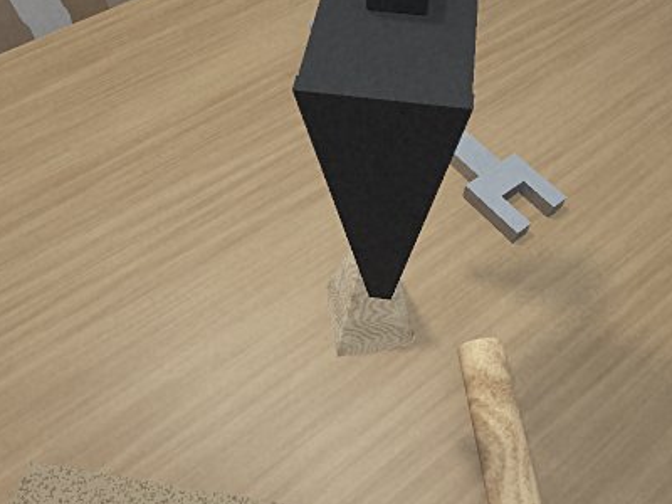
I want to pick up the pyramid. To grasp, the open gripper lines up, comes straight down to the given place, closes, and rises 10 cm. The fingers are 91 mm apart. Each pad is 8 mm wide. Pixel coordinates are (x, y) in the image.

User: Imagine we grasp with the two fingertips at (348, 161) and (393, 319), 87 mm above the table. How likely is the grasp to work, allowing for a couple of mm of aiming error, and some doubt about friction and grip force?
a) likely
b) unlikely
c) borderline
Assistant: a
